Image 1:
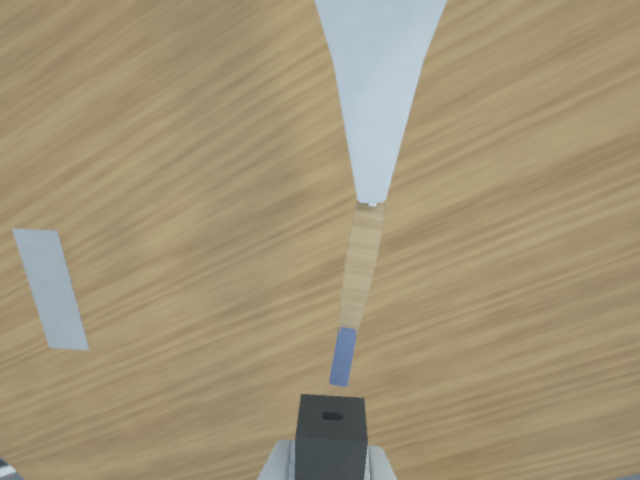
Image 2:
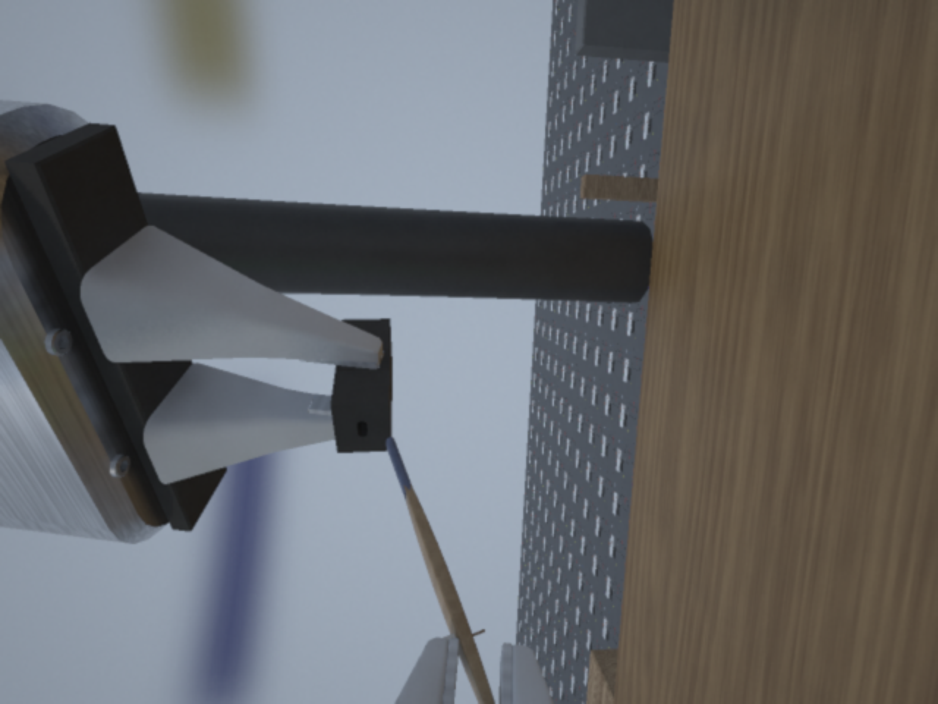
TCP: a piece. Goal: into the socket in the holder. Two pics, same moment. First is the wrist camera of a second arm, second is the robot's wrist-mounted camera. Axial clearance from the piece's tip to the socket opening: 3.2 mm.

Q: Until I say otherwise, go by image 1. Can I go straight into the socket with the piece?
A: Not yet. Swing the piece's tail end 7° left and 17° closer to the camera, pivoting on its leading end. Move the piece 0.8 mm left and 5.6 mm closer to the camera. Then slide it straight in.
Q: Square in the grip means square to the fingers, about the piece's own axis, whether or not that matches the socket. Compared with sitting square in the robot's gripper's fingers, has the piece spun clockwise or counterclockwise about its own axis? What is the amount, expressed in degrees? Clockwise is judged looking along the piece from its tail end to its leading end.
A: Clockwise, 3°
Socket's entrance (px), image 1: (332, 416)
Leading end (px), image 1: (338, 384)
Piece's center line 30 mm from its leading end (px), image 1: (363, 244)
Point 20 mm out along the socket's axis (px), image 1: (337, 330)
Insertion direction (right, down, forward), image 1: [-0.04, 0.94, 0.35]
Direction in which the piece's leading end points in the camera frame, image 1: [-0.17, 0.98, 0.06]
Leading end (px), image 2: (390, 443)
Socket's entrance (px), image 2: (362, 429)
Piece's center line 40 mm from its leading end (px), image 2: (465, 645)
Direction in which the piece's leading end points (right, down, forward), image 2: [-0.38, -0.67, 0.64]
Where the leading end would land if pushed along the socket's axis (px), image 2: (390, 431)
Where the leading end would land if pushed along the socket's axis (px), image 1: (337, 396)
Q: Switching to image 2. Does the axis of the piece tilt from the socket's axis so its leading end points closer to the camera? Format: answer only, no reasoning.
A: Yes
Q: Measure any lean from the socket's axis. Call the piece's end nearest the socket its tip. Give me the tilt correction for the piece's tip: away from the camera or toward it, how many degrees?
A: Away from the camera, 6°
